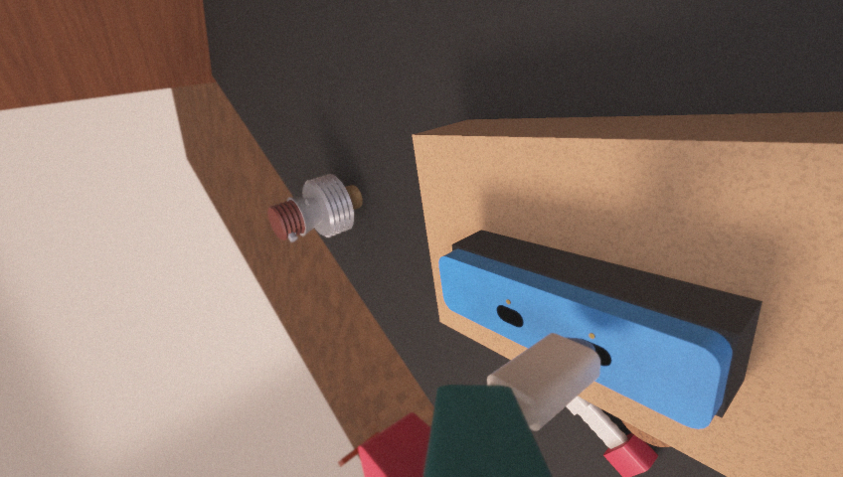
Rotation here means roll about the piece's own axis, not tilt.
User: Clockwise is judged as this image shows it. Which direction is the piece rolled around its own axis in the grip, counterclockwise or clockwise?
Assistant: counterclockwise
